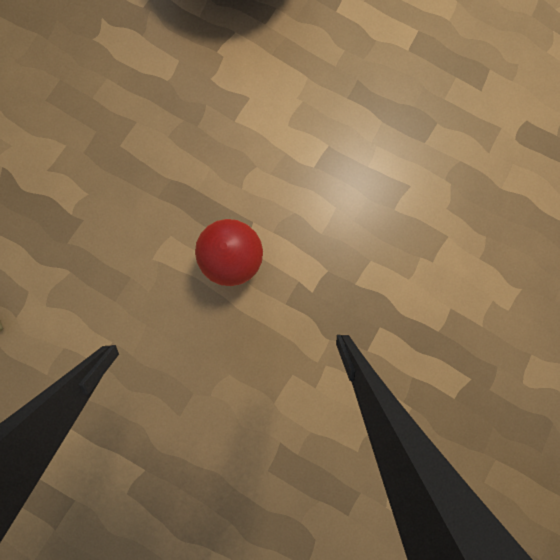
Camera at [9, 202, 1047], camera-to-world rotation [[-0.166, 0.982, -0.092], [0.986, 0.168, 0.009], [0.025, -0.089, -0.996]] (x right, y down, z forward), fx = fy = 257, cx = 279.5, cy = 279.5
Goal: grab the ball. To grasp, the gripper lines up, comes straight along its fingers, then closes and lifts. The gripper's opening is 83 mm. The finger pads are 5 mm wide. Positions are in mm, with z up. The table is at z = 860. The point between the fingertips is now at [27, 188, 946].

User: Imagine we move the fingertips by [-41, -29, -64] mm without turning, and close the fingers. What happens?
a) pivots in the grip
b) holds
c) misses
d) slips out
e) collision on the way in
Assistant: b

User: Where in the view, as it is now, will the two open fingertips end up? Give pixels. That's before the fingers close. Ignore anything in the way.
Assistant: [147, 258] and [276, 254]

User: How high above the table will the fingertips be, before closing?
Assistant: 22 mm
